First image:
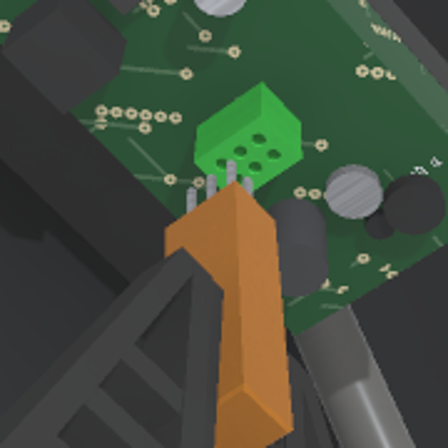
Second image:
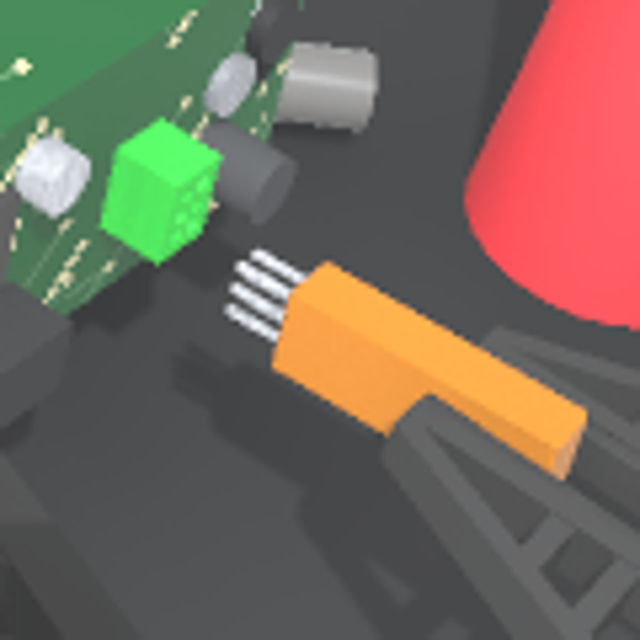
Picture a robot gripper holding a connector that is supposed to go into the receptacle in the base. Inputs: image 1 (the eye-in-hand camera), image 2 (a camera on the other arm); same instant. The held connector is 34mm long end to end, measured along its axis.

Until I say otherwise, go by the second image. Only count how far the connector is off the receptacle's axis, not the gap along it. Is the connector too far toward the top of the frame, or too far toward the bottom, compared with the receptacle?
Too far toward the bottom
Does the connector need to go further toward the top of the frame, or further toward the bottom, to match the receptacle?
Further toward the top
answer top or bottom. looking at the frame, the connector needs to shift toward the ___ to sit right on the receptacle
top
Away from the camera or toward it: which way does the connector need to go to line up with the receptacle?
away
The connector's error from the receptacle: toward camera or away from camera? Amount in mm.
Toward camera, 2.7 mm.
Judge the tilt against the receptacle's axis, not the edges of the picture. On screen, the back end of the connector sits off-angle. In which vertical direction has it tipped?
Up
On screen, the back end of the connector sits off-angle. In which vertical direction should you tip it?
Down
